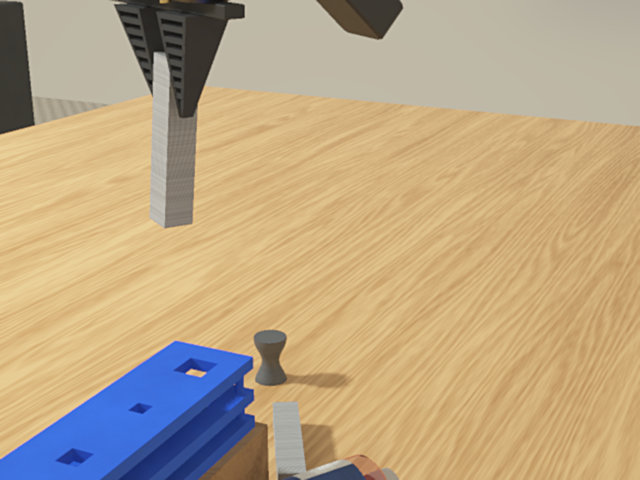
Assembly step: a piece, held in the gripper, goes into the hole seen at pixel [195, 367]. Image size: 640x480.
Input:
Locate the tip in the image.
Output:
(171, 221)
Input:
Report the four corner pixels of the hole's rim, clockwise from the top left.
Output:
(172, 370), (190, 357), (218, 363), (201, 377)
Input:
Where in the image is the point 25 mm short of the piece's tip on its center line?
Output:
(172, 172)
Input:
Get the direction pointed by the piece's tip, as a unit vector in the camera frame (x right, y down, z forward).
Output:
[-0.09, 0.93, 0.36]
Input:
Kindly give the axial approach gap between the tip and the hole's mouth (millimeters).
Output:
70
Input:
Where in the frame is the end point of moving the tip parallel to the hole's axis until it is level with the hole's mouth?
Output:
(178, 350)
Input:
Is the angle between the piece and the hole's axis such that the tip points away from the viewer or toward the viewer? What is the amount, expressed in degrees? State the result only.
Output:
3 deg away
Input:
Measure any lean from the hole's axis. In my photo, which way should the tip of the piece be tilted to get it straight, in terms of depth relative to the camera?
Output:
Toward the camera
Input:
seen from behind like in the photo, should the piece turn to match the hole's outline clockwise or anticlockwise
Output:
anticlockwise
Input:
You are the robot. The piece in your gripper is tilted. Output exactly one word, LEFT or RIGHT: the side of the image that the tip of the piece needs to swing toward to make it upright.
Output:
RIGHT
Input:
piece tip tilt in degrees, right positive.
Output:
-5
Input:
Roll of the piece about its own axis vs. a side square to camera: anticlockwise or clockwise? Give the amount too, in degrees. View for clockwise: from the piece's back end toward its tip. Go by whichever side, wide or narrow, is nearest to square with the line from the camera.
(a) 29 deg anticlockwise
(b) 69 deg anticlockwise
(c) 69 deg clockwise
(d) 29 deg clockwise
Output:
a
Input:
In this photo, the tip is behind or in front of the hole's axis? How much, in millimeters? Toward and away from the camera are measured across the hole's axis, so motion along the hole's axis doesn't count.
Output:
21 mm behind
